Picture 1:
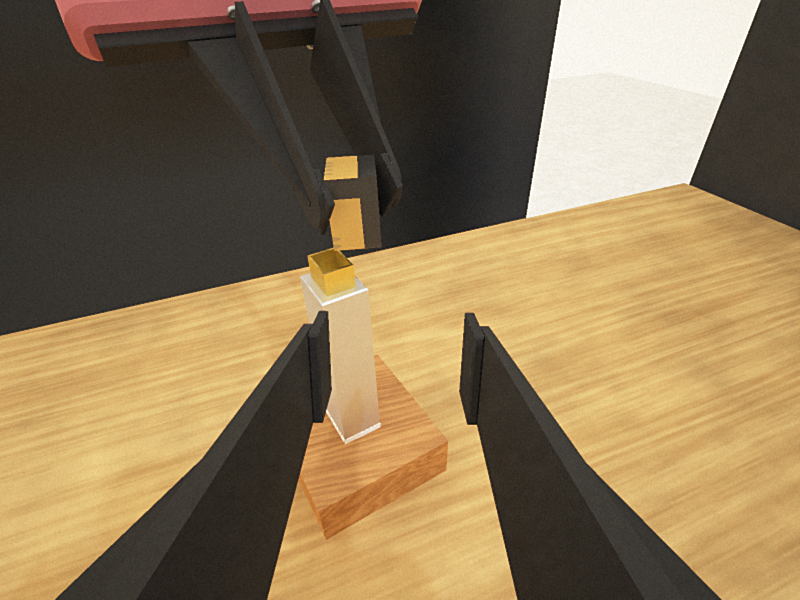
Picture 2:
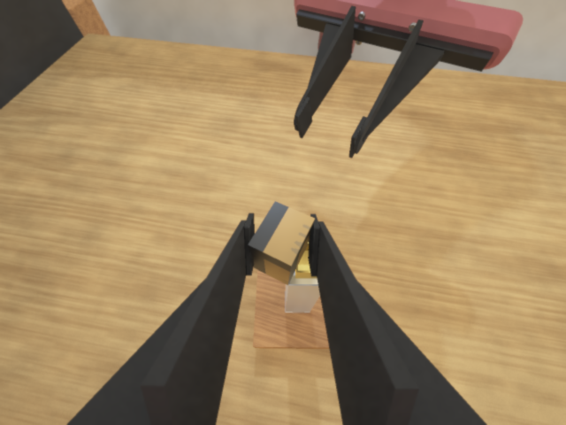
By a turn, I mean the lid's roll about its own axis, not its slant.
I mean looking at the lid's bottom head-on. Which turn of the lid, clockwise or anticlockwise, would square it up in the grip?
clockwise

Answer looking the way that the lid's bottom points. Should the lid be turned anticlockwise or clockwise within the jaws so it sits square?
anticlockwise
